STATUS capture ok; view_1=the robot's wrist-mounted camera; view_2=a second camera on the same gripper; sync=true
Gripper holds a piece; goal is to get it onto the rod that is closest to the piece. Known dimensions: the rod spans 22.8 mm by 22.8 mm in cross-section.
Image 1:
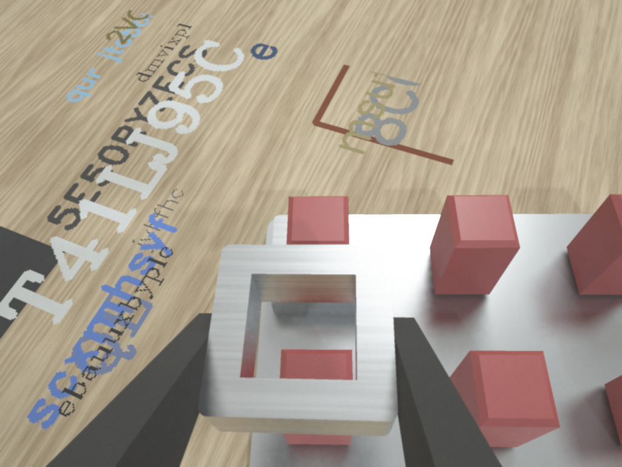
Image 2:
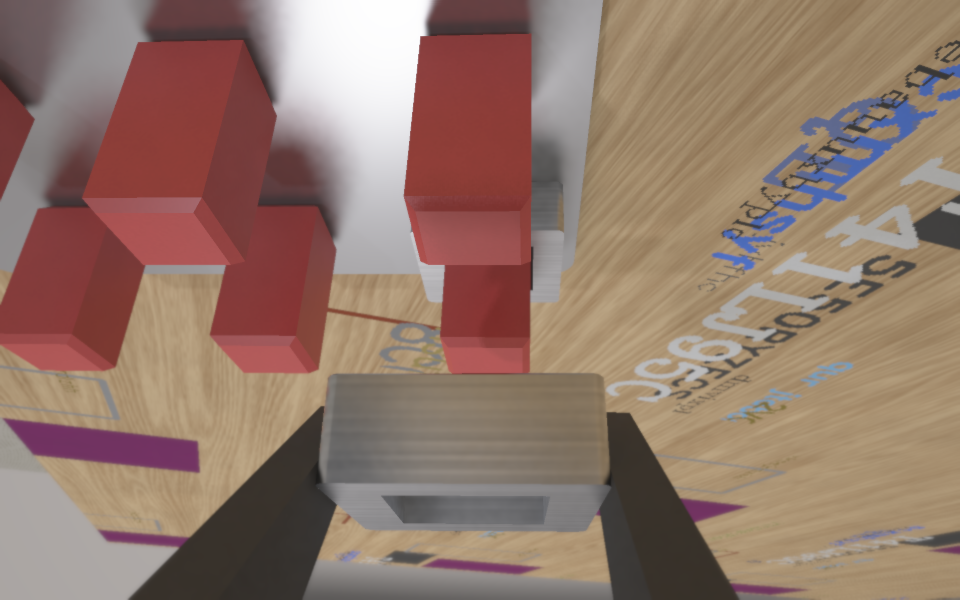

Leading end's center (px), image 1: [305, 347]
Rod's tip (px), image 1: [315, 383]
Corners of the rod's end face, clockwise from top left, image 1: [286, 353], [346, 353], [347, 416], [283, 415]
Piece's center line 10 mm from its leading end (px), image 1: [302, 332]
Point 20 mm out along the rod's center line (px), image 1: [313, 365]
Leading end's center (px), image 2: [471, 414]
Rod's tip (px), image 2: [471, 239]
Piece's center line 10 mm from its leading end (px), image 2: [470, 474]
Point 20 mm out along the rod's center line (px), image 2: [466, 335]
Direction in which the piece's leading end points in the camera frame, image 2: [0.01, -0.90, 0.44]
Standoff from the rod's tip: 34.7 mm
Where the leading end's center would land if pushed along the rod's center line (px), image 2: [478, 239]
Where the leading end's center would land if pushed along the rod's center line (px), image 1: [311, 383]

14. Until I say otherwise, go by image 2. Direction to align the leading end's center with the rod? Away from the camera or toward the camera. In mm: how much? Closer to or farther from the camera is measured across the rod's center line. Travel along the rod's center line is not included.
0.2 mm away

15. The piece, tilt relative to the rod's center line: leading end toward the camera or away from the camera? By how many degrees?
1.2° toward

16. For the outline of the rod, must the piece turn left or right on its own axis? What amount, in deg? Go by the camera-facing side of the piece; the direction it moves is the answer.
1.1° left

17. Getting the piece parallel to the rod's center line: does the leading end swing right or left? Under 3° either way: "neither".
neither

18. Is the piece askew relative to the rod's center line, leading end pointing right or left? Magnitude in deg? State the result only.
1.3° left

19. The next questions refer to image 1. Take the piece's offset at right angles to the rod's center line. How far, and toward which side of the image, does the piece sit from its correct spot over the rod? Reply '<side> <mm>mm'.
left 1.5mm

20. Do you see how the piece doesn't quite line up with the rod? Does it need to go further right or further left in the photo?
It needs to go further right.
